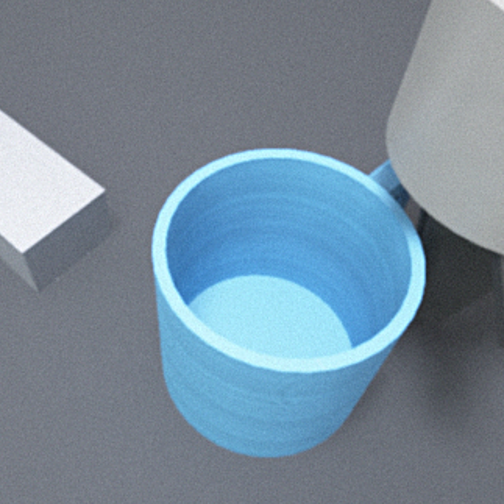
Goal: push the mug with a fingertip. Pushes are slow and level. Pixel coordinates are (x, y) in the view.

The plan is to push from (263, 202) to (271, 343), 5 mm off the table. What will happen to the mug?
It slides along with almost no turn.
